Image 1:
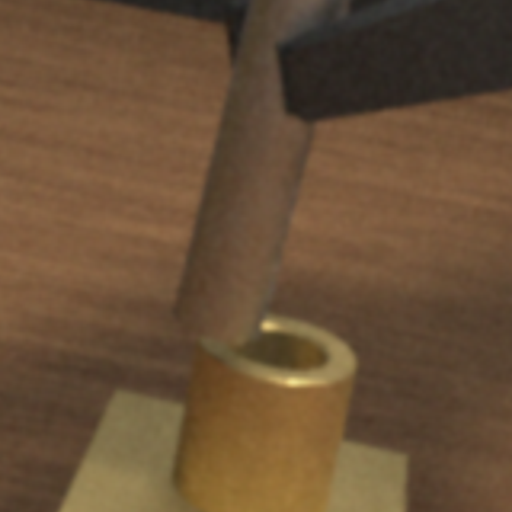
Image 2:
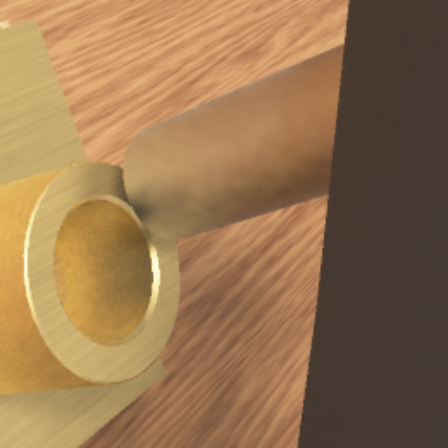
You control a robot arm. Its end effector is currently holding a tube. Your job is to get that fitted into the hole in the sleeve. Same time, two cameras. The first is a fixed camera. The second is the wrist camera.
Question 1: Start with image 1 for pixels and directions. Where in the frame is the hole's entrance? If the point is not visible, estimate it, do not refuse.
(277, 346)
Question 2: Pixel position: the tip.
(217, 319)
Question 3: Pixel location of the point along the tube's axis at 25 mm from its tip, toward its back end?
(242, 221)
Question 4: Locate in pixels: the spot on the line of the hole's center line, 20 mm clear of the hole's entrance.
(293, 266)
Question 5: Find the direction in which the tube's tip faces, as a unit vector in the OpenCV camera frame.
[-0.23, 0.94, 0.25]
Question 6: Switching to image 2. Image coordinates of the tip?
(167, 181)
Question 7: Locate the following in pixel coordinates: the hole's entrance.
(108, 268)
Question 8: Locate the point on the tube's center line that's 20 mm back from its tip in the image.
(244, 153)
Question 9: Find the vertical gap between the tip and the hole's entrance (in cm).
0.7
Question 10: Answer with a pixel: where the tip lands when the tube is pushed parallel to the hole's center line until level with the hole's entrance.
(140, 188)
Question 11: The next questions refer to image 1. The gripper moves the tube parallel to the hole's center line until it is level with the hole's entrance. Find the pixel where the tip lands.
(212, 348)
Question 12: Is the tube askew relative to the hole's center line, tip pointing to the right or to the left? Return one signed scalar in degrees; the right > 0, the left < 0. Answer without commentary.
-3
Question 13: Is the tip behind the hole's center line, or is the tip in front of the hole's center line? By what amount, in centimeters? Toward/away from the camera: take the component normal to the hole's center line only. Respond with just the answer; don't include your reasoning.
0.9 cm in front
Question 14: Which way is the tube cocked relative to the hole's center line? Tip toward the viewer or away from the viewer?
Away
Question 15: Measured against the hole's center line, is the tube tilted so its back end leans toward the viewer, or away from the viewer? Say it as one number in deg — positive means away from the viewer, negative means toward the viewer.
-5
